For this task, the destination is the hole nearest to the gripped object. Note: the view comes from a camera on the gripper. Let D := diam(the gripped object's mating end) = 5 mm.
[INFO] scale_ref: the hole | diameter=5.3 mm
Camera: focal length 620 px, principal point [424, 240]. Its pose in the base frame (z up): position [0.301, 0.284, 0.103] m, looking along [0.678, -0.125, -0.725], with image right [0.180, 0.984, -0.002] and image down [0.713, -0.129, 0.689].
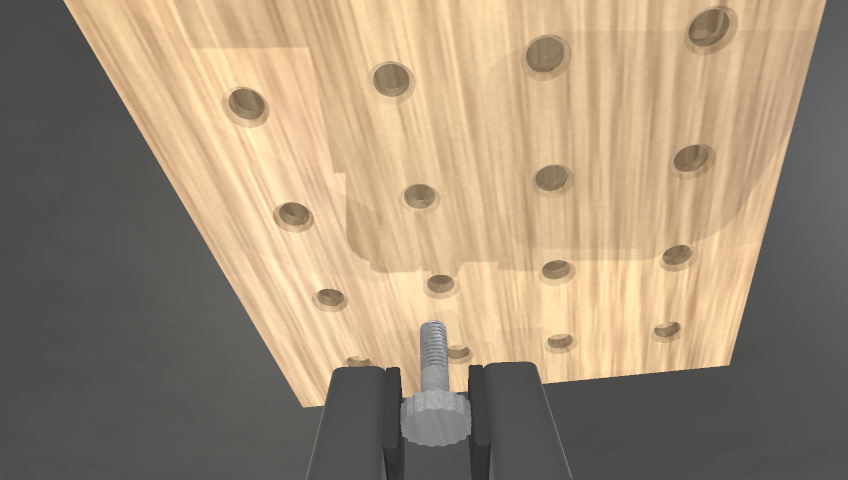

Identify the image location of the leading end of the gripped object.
[433, 328]
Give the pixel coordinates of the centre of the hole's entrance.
[440, 287]
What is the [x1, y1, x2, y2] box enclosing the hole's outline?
[426, 277, 454, 296]
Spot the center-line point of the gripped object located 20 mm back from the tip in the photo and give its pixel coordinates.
[436, 426]
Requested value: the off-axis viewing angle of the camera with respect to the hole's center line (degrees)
47.9 degrees
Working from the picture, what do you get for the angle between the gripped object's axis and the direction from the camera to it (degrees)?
51.7 degrees
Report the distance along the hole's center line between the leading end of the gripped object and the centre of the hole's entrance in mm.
7.7 mm
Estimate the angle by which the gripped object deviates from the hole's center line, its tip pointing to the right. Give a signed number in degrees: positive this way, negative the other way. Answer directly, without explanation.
-0.9
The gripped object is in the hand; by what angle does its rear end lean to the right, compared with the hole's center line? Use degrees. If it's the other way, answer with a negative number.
0.9
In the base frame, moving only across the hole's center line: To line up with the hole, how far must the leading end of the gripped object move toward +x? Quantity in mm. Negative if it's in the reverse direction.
-2.3
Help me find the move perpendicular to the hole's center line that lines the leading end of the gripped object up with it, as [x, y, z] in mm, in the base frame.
[-2.3, 1.9, 0.0]
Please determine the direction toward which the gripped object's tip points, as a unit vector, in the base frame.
[0.00, -0.02, -1.00]
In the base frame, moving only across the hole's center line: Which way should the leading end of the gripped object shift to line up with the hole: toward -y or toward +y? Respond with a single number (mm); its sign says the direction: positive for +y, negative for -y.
1.9
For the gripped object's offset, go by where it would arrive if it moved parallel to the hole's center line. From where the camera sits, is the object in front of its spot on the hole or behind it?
behind
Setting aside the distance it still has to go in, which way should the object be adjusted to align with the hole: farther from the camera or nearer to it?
Nearer
